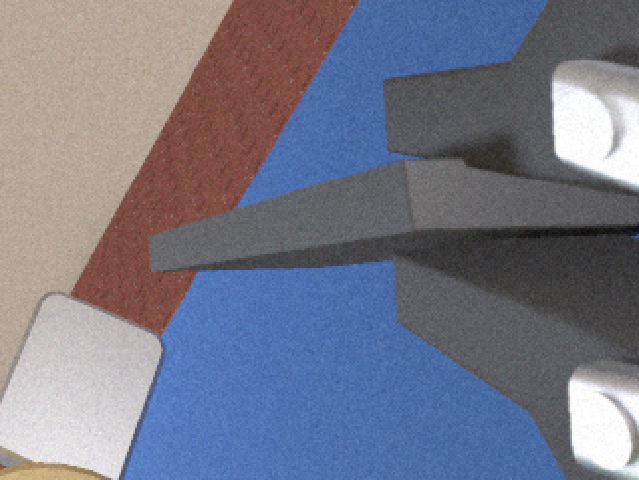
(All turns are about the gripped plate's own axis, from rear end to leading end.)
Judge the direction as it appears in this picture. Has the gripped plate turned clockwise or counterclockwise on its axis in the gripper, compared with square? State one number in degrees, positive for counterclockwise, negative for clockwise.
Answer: -3
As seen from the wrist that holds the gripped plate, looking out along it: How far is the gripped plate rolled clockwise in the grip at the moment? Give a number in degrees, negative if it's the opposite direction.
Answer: 3
